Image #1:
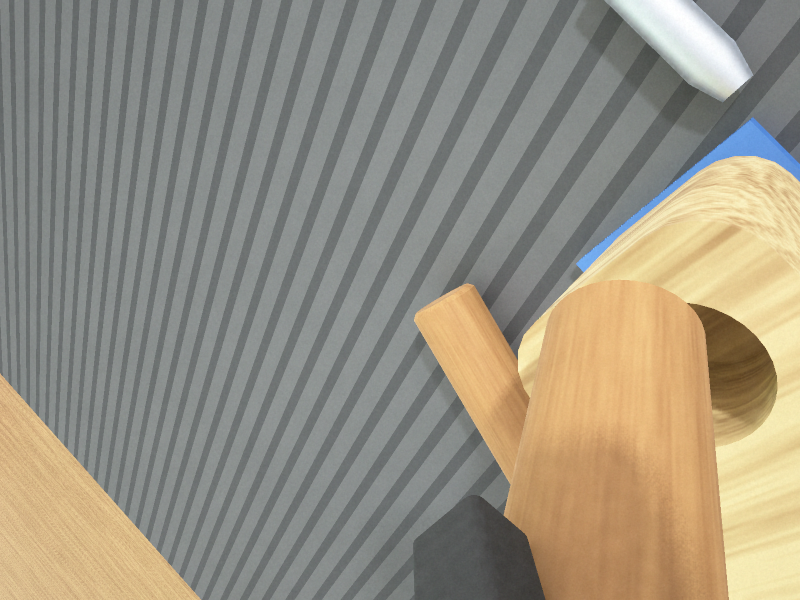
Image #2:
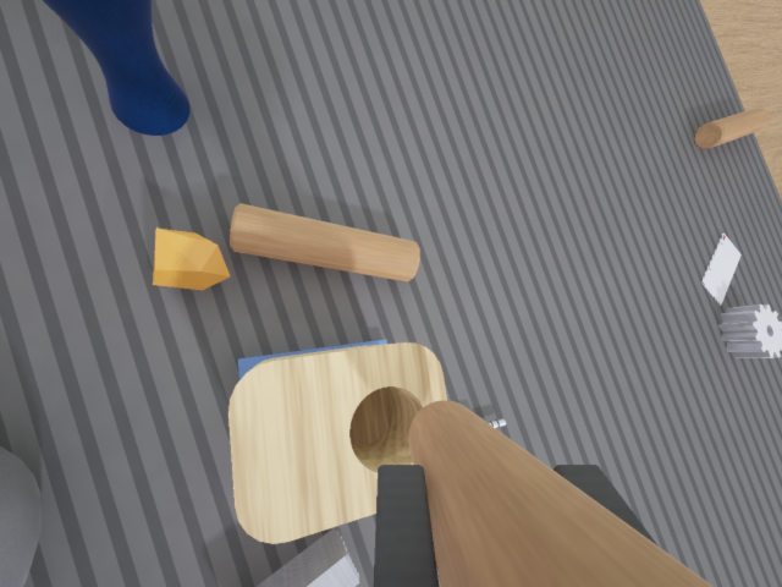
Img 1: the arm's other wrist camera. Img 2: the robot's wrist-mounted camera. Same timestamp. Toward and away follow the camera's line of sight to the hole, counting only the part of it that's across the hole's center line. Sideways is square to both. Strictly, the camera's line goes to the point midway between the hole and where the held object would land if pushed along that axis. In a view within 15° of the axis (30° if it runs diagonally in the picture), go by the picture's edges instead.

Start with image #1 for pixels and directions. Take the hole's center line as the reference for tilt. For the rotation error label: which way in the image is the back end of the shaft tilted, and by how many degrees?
Right, 16°

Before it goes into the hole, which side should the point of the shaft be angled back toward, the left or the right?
It should be angled back toward the right.

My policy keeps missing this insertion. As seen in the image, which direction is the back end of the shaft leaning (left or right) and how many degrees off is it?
Right, 16 degrees

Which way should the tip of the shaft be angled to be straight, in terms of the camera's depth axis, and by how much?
Away from the camera, 11°

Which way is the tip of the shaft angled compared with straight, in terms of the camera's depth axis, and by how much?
Toward the camera, 11°

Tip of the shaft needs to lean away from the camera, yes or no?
Yes

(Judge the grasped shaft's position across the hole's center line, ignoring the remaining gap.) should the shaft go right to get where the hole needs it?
yes

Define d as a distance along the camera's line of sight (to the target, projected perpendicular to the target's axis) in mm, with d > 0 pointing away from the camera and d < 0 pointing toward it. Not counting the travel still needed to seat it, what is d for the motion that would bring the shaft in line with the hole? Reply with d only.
8

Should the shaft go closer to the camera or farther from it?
Farther

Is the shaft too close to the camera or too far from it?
Too close
